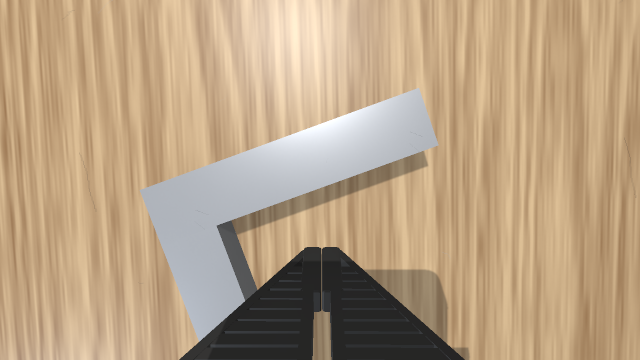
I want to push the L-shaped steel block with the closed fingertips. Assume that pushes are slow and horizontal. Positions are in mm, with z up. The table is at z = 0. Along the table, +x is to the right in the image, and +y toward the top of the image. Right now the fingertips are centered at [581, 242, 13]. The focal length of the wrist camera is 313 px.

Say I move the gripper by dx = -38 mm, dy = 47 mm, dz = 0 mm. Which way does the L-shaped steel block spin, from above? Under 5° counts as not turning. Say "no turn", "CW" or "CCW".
CCW

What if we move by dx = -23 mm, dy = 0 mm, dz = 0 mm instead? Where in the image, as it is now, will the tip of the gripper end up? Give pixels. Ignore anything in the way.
[263, 255]

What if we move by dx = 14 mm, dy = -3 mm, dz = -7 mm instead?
[356, 257]

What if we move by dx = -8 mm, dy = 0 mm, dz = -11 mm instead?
[303, 248]

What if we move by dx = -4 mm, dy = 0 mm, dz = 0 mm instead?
[311, 256]
